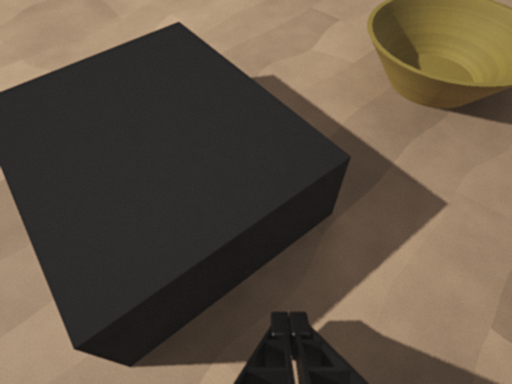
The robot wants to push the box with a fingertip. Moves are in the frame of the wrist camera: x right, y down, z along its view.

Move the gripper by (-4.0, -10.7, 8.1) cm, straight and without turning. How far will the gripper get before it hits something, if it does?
About 2.8 cm
